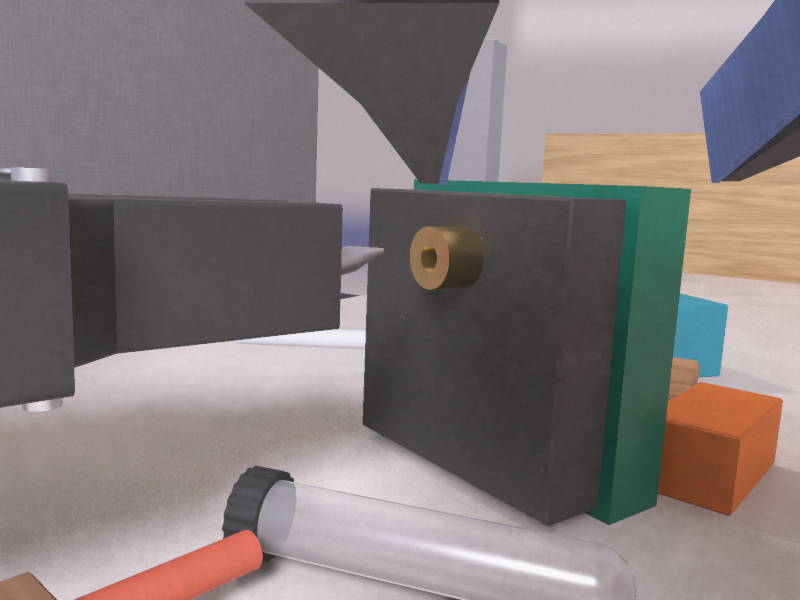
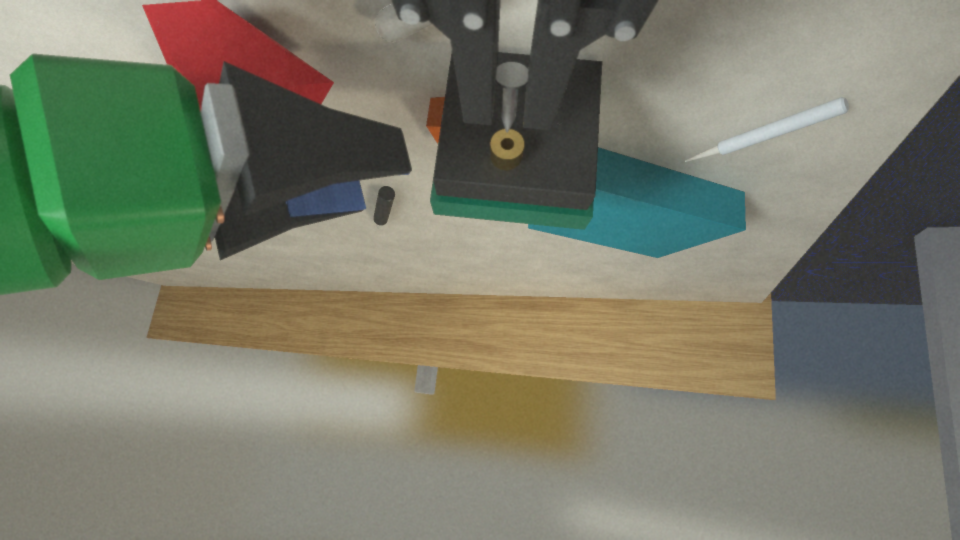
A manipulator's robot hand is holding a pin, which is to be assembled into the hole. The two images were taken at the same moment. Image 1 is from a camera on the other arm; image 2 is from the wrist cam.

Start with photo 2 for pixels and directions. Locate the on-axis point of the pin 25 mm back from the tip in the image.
(511, 79)
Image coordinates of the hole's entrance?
(507, 143)
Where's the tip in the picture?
(507, 131)
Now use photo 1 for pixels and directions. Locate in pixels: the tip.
(382, 249)
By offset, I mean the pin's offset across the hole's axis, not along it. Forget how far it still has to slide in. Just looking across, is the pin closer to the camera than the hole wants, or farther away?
closer
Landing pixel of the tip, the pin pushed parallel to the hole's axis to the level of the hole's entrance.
(430, 248)
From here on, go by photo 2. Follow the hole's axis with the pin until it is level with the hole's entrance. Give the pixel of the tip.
(505, 148)
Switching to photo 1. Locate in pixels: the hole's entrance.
(428, 258)
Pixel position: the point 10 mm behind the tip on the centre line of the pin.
(342, 261)
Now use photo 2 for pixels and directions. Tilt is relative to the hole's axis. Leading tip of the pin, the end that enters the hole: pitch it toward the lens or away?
Away
